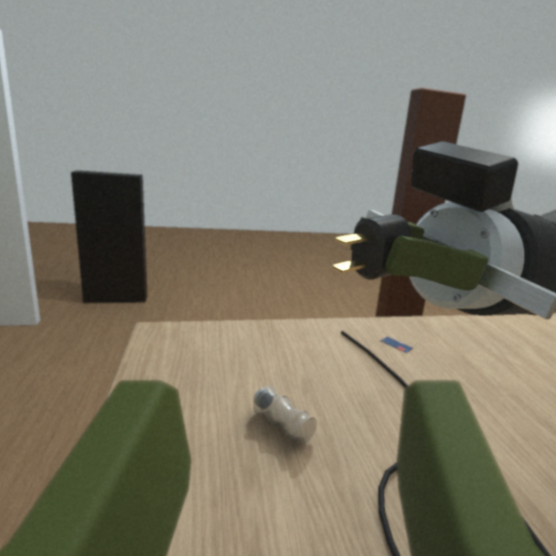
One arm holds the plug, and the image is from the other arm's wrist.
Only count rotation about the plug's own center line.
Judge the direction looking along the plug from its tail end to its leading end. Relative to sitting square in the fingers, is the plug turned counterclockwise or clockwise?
clockwise
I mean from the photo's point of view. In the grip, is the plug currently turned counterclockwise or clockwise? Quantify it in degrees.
counterclockwise, 5°
